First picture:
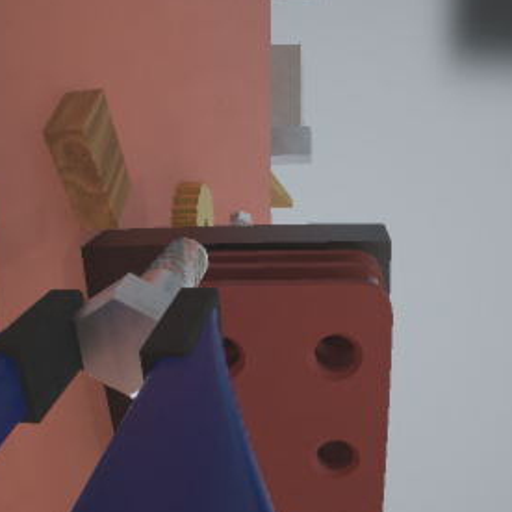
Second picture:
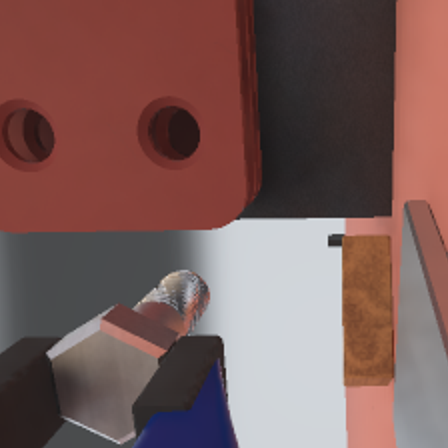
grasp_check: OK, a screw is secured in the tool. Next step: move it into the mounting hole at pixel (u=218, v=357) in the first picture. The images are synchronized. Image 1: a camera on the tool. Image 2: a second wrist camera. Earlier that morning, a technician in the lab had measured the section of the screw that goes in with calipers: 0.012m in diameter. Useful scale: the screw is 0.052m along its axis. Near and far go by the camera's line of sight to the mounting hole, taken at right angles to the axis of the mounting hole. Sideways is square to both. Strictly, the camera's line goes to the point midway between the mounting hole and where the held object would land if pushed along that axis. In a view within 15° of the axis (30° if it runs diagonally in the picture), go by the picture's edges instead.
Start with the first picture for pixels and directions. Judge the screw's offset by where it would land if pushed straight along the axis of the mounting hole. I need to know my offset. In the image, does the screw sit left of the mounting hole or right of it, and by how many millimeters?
Left of it, 20.1 mm
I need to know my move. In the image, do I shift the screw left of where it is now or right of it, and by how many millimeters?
Right of it, 20.1 mm
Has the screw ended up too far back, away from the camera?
No
